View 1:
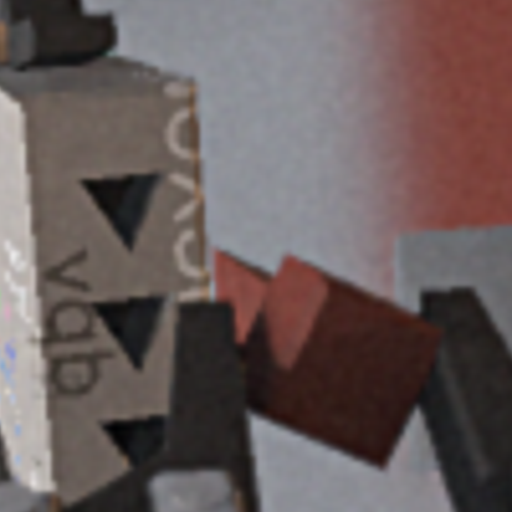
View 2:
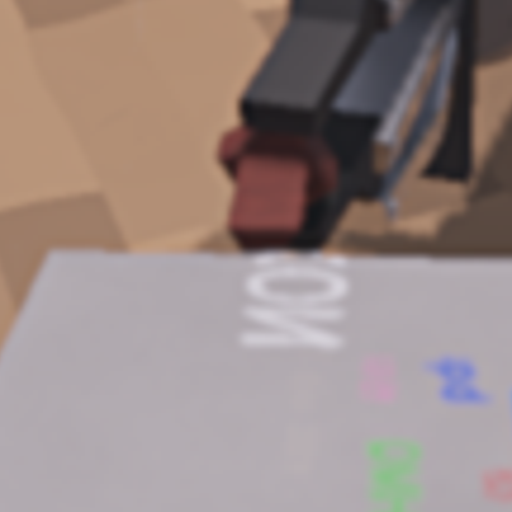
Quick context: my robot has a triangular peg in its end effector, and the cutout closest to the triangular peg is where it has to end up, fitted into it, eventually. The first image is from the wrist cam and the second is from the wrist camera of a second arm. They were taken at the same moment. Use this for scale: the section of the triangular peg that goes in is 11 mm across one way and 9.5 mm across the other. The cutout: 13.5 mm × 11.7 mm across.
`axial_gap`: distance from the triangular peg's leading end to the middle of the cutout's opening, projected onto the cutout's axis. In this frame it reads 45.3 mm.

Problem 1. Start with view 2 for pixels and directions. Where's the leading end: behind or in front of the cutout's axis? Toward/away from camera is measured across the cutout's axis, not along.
Behind
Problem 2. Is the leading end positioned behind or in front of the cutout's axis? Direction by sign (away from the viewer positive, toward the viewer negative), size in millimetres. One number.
+3.9
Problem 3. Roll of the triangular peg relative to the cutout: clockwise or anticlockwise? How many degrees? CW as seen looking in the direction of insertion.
30 degrees clockwise
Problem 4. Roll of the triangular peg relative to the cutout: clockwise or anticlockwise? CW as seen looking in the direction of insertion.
Clockwise
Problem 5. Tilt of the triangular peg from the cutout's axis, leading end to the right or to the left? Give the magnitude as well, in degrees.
0 degrees
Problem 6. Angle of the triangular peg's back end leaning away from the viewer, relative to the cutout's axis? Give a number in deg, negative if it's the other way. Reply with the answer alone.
0
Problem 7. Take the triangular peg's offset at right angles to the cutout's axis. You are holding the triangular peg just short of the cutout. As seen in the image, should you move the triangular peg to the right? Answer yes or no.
No
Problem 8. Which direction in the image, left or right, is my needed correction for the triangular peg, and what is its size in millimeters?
Left, 4.9 mm
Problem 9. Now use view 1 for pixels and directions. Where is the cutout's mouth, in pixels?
(126, 201)
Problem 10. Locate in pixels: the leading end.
(239, 287)
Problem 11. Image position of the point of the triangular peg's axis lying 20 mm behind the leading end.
(288, 324)
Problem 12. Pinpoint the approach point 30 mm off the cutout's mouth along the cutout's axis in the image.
(171, 236)
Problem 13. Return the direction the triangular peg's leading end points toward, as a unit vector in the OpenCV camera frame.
[-0.24, -0.12, 0.96]
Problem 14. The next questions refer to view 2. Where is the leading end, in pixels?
(261, 247)
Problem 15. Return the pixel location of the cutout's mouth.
(200, 366)
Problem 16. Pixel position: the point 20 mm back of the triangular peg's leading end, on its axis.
(271, 195)
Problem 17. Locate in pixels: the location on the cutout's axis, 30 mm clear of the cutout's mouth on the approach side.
(224, 261)
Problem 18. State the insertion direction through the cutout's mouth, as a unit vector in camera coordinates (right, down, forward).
[-0.12, 0.41, -0.90]
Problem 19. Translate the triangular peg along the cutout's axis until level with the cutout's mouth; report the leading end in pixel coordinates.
(234, 401)
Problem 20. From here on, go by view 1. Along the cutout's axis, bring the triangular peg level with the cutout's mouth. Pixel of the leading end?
(159, 225)
